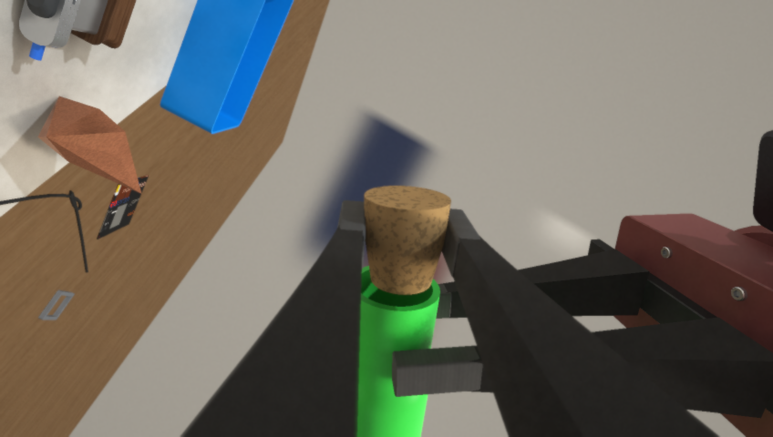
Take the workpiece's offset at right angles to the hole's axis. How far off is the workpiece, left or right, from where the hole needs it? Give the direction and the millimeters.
2.0 mm right

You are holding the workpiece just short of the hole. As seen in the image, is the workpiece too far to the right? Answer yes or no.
Yes

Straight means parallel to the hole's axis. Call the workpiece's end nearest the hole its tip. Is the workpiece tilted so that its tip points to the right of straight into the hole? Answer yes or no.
yes

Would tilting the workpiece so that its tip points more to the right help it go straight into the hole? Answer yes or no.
no

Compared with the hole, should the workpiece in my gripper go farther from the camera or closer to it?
It should go farther from the camera.
